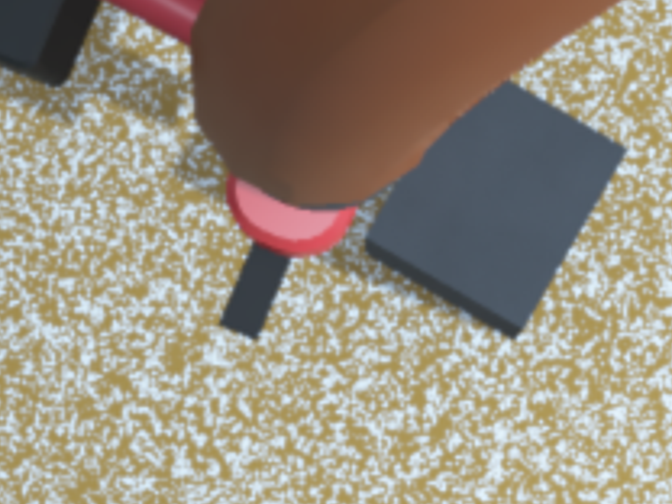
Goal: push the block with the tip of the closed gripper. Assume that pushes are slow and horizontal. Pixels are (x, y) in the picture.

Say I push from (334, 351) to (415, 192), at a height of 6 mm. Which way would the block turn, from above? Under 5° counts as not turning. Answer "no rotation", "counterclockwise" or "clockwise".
clockwise
